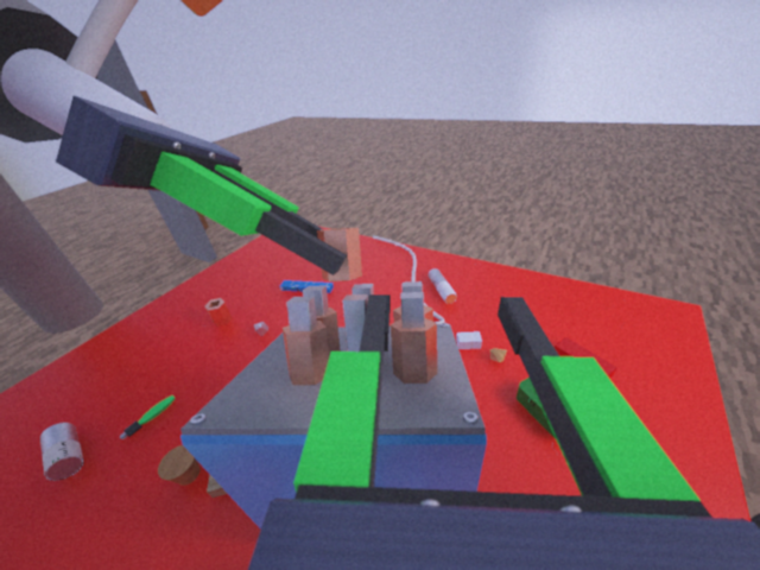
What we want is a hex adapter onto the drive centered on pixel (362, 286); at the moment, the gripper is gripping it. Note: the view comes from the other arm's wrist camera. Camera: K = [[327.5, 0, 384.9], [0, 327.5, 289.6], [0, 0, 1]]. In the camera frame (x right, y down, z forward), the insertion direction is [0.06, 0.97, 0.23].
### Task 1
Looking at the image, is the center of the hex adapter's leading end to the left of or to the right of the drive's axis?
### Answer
Left

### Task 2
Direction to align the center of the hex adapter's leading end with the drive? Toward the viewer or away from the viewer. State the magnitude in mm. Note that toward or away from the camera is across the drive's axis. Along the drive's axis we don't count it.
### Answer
Hard to tell from this view: probably between 11.0 mm toward and 4.0 mm away. I'd look again from closer, or from another side.

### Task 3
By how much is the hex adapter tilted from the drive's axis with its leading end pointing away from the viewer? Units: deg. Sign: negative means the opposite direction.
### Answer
0.0

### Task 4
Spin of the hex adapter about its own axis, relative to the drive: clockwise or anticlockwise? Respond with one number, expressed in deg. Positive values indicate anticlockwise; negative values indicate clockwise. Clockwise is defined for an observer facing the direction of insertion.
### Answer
3.4

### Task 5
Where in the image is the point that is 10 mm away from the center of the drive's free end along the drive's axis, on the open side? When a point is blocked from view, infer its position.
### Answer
(361, 271)

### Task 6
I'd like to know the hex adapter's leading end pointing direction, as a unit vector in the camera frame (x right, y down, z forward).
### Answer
[0.06, 0.97, 0.23]

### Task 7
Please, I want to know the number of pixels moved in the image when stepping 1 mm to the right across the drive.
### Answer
1.5

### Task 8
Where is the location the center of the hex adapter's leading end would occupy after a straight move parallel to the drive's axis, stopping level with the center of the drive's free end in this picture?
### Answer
(342, 286)
